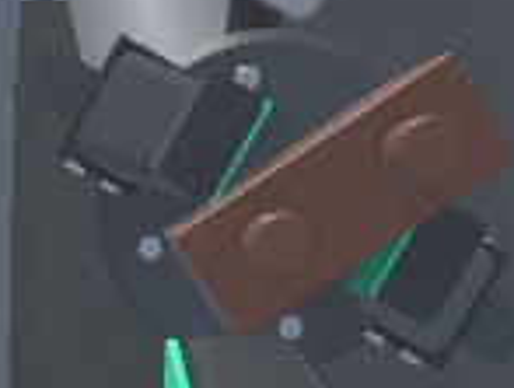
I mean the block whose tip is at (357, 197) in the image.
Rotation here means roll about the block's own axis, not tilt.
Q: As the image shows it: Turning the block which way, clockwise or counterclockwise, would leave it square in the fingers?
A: counterclockwise
